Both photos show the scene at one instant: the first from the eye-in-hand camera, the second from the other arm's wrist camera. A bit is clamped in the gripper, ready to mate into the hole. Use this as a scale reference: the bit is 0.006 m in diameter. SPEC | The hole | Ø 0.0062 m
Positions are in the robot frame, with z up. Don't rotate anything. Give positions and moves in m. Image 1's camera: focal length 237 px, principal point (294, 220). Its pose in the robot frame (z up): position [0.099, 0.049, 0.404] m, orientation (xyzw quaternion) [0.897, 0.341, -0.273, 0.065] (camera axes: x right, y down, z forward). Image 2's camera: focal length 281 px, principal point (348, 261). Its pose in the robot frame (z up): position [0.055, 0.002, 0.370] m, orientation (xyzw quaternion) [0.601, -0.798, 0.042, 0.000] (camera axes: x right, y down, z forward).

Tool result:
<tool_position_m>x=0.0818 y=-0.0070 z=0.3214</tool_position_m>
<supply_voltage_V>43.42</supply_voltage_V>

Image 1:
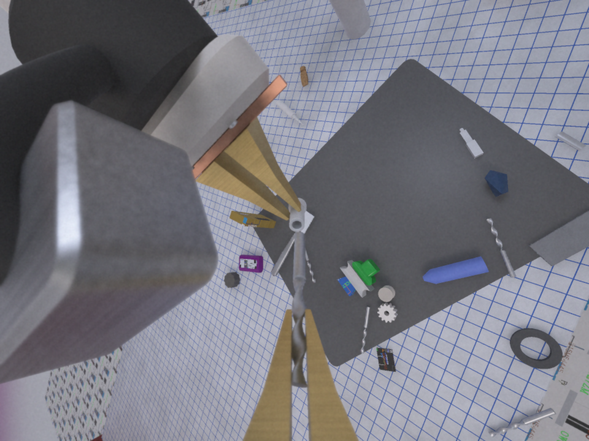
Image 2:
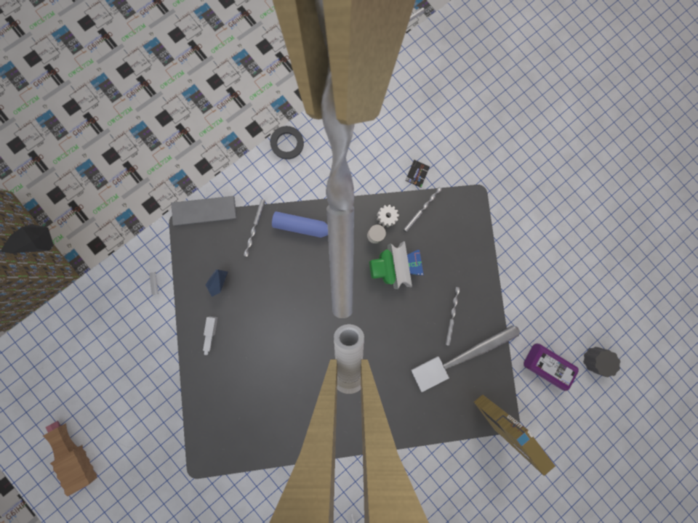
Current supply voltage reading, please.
43.42 V

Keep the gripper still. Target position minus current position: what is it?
x=0.0000 y=0.0000 z=0.0000
